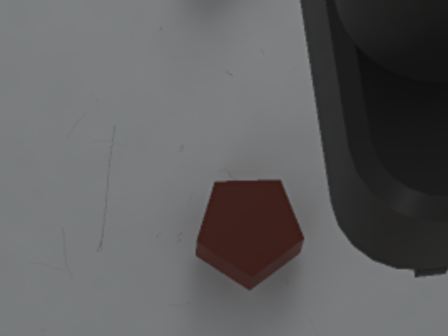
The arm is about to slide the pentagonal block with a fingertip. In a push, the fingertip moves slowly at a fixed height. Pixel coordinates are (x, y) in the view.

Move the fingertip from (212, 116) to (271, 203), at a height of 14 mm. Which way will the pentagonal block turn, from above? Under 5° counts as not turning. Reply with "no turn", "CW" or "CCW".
CW
